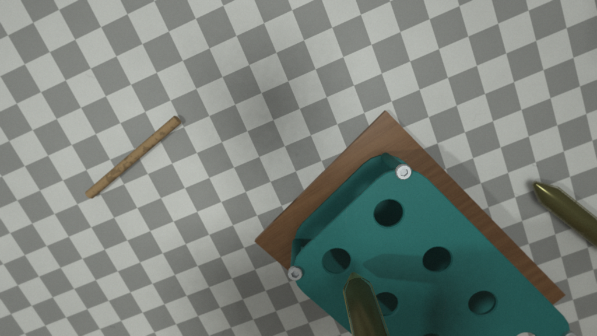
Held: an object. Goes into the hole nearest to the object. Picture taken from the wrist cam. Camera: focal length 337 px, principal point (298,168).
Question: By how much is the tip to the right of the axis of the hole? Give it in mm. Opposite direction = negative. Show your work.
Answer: Tip at (353,275), hole at (337,261)
Gap along the axis ≈ 10.1 mm
Pushed straight in, it lands at (350,263)
Its miss has a component of 12.7 px to the right
Scale that way ≈ 2.11 px/mm
Offset = 12.7 / 2.11 = 6.0 mm
=> +6.0

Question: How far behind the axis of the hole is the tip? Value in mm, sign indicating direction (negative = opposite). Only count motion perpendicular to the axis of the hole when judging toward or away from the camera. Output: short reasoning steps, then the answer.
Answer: Tip at (353,275), hole at (337,261)
Gap along the axis ≈ 10.1 mm
Pushed straight in, it lands at (350,263)
Its miss has a component of 4.7 px away from the viewer
Scale that way ≈ 1.91 px/mm
Offset = 4.7 / 1.91 = 2.5 mm
=> +2.5

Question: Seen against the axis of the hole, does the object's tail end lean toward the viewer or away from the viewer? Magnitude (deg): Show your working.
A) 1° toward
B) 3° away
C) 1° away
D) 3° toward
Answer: Tip at (353,275)
30 mm back along its center line: (367,323)
If it were straight, that would be at (365,320)
The difference has a component of 3.4 px away from the viewer
At about 2.4 px/mm, that's 3.4 / 2.4 = 1.4 mm
Its tail end leans asin(1.4 / 30) = 3° that way, so its tip points toward the viewer
=> B

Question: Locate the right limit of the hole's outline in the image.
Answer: (350,258)

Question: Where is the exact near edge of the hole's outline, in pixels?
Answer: (334,249)

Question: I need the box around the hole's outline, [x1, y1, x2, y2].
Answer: [323, 248, 351, 274]

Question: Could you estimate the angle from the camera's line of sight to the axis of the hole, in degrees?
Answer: 29

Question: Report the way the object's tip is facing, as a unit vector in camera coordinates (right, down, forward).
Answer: [-0.01, -0.27, 0.96]

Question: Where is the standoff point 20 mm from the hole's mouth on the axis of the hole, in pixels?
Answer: (341,285)
